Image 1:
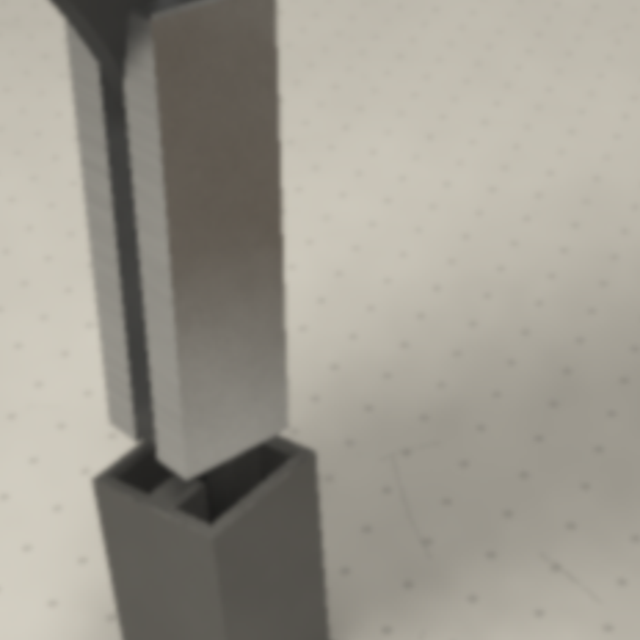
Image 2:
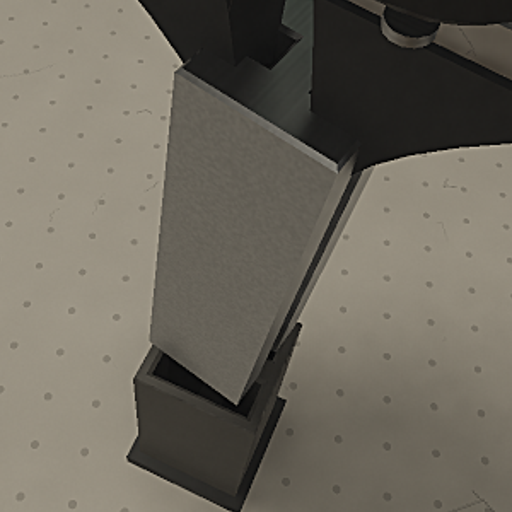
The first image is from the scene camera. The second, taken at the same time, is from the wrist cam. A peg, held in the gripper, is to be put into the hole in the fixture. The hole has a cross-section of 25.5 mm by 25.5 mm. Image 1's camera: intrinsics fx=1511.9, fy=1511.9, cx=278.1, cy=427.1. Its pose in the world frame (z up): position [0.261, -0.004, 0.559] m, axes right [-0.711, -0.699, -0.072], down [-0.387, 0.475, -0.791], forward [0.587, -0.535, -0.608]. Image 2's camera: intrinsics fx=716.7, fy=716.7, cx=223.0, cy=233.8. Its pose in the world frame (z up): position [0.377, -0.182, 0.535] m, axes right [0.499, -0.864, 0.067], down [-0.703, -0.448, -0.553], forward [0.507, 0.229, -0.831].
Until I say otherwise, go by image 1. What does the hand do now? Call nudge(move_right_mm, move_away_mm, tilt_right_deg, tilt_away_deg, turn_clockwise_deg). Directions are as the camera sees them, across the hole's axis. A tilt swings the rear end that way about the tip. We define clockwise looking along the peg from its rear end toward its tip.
nudge(0.1, -0.1, -3, -3, -11)
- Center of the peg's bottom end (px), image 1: [198, 428]
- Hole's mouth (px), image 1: [203, 463]
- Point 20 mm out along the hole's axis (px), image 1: [193, 383]
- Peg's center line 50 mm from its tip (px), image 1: [182, 198]
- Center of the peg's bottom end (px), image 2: [223, 334]
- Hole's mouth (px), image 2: [220, 350]
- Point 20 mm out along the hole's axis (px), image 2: [226, 313]
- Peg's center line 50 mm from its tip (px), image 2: [257, 222]
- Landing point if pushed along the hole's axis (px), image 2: [220, 349]
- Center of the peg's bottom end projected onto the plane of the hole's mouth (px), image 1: [203, 463]
